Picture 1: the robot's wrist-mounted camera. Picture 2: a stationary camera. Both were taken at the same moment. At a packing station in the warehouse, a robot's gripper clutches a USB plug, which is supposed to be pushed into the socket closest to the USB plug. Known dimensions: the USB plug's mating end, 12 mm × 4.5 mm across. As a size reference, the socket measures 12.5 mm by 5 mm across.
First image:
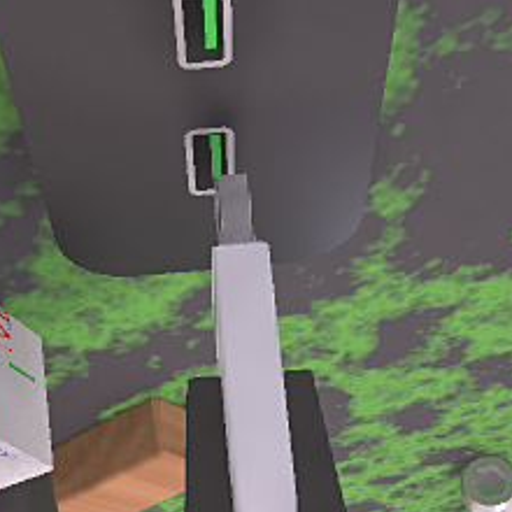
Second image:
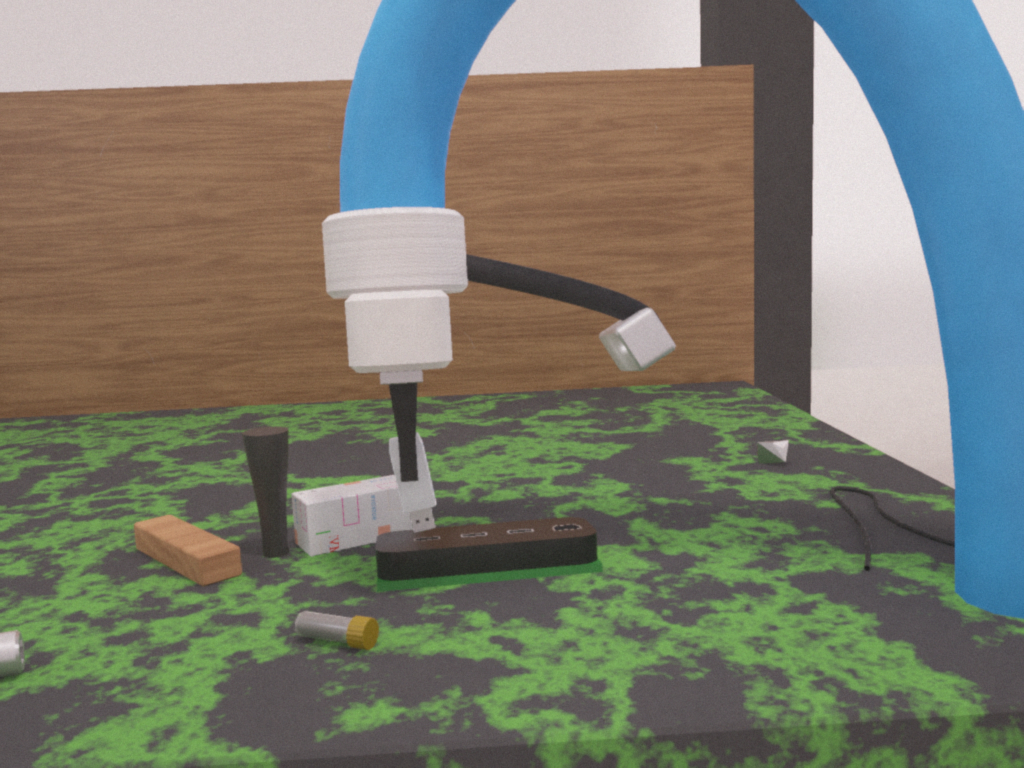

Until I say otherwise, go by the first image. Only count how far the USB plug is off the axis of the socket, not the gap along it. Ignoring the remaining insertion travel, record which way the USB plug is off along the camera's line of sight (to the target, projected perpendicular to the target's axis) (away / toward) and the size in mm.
Away, 1 mm
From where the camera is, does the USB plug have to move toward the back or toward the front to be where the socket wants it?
front
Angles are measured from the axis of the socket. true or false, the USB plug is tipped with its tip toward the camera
true
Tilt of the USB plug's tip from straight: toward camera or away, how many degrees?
Toward, 8.9°
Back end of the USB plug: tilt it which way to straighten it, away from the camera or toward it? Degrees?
Toward the camera, 8.9°
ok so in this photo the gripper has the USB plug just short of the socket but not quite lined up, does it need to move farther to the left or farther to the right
farther to the left
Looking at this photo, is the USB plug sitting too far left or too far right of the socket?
It's sitting too far right.
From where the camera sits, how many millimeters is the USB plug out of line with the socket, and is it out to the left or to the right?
2 mm, to the right
